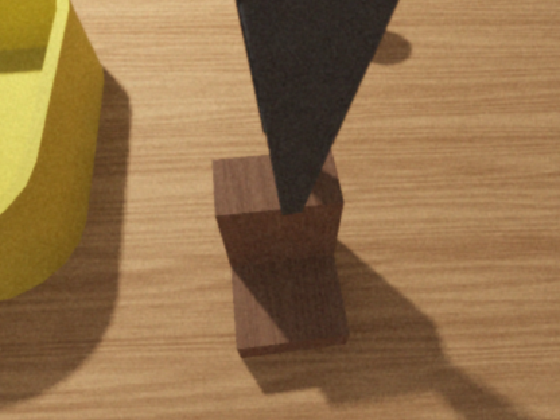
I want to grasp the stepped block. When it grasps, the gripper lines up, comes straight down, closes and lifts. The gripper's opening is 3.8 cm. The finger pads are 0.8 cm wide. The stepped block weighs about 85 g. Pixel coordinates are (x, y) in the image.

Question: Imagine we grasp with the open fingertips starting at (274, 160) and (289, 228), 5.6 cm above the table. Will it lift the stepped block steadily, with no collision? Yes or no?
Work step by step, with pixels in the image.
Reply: Way in: clear.
The fingers overlap it by 0.8 cm from their tips.
Width at the pads: 3.0 cm
Once gripped, the pads press on it head-on.
Weight: about 85 g
Center of mass: (281, 245), 1.1 cm horizontally from the middle of where it's gripped
The pads can hold that.
Answer: Yes
